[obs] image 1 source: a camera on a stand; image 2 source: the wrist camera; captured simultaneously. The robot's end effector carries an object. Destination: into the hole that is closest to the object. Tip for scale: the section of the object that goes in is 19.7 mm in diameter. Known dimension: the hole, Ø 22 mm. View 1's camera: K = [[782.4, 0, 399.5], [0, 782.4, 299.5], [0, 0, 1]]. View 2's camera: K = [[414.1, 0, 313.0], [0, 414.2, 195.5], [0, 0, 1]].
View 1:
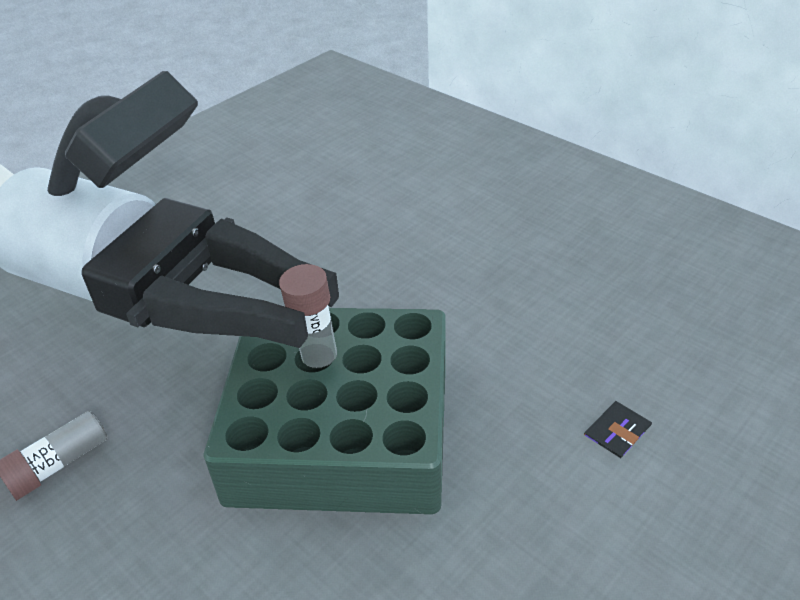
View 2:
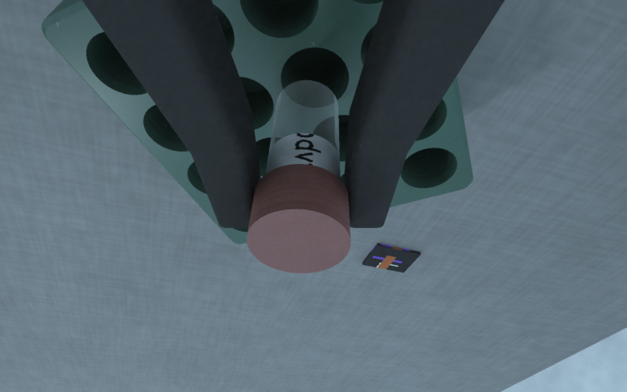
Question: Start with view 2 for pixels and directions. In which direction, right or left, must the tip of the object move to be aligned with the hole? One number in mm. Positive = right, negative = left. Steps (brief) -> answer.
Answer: Leading end at [307, 106], hole at [314, 79]
Gap along the axis ≈ 6.5 mm
Pushed straight in, it lands at [307, 94]
Its miss has a component of 7.2 px left
Scale that way ≈ 3.06 px/mm
Offset = 7.2 / 3.06 = 2.4 mm
=> 2.4
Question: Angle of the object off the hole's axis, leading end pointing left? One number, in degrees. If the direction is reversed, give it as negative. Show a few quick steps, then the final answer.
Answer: Leading end at [307, 106]
50 mm back along its center line: [299, 225]
If it were straight, that would be at [305, 229]
The difference has a component of 5.4 px left
At about 4.2 px/mm, that's 5.4 / 4.2 = 1.3 mm
Its tail end leans asin(1.3 / 50) = 1° that way, so its leading end points right
=> -1
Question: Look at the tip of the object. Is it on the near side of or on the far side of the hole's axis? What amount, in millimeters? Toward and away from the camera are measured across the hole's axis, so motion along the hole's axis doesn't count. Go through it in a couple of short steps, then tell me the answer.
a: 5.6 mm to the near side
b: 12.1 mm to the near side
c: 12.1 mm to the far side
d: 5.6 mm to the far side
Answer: View 2: leading end at [307, 106], hole at [314, 79]
View 1: leading end at [319, 355], hole at [314, 357]
Let g be the gap along the axis, d the offset away from view 2's camera, and s the offset to the right in view 2
s ≈ -2.4 mm
In view 2 it looks 8.2 mm out along the axis: 0.53 g + 0.85 d + 0.01 s = 8.2
In view 1 it looks 0.7 mm out along the axis: 0.7 g - 0.44 d + 0.57 s = 0.7
Solving: g = 6.5 mm, d = 5.6 mm
=> d
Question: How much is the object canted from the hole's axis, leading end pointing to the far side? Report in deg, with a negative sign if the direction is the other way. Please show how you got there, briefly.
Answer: If it were straight, the object would be seen about 35° from end-on
It's seen about 34° from end-on
Its tail end leans 35 - 34 = 1° to the near side, so its leading end points to the far side
=> 1
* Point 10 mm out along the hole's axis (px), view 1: [312, 345]
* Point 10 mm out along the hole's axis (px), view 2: [314, 97]
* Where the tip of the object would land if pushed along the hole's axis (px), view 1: [320, 363]
